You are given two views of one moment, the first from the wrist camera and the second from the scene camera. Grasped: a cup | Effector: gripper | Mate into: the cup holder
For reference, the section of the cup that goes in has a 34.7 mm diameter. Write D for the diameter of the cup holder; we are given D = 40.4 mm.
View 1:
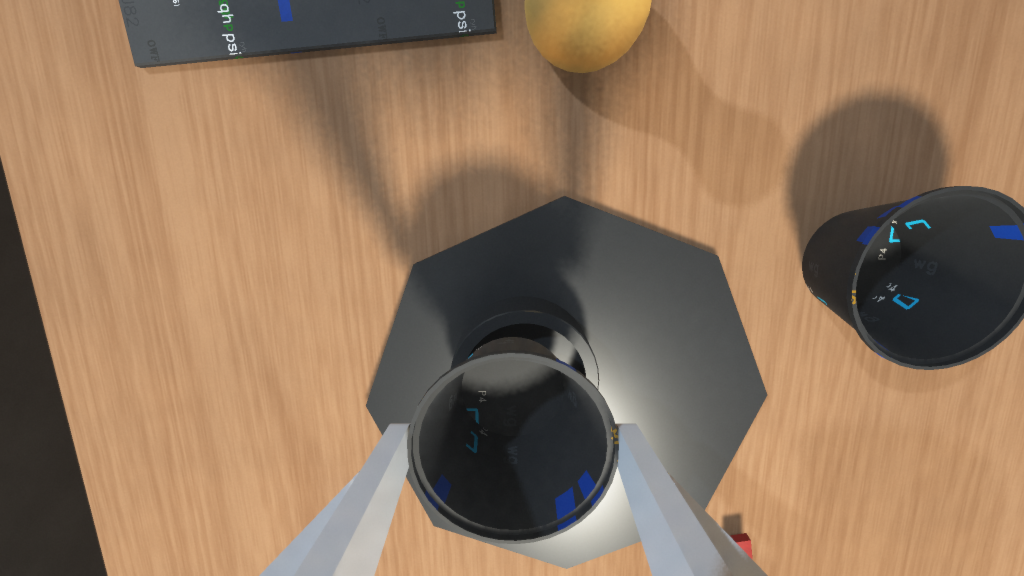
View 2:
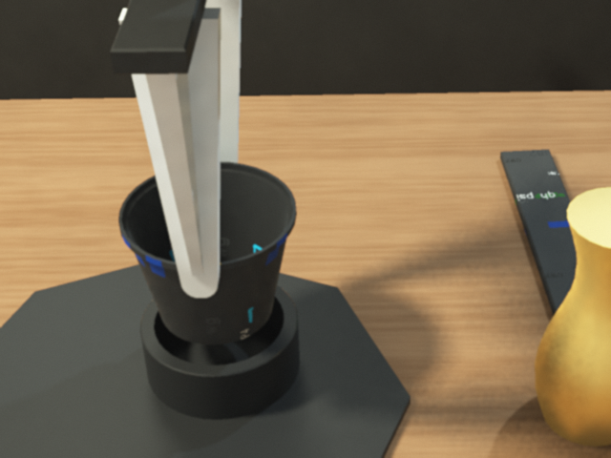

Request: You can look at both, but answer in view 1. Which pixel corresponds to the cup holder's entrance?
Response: x=524, y=382

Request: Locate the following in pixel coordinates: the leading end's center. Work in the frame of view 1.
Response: x=512, y=388

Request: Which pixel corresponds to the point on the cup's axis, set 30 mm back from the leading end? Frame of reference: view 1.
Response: x=512, y=438

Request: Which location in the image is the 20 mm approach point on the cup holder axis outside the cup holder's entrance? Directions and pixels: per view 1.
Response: x=526, y=412

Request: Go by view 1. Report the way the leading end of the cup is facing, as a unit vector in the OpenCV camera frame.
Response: [0.00, -0.22, 0.98]

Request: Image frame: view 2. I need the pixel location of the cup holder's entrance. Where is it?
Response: x=219, y=319

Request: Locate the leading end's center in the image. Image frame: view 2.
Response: x=216, y=306

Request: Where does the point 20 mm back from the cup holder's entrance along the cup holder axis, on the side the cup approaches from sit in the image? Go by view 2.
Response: x=213, y=269

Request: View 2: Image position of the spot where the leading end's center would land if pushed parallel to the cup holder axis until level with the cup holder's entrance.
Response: x=217, y=311

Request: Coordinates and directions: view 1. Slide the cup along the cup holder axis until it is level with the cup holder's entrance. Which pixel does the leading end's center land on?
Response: x=512, y=385

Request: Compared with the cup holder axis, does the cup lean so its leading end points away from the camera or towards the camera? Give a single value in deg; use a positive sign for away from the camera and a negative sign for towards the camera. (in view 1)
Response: 0

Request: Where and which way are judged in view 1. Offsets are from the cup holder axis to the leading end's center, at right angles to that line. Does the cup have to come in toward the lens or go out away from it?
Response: in

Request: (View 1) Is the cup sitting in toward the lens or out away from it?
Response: out
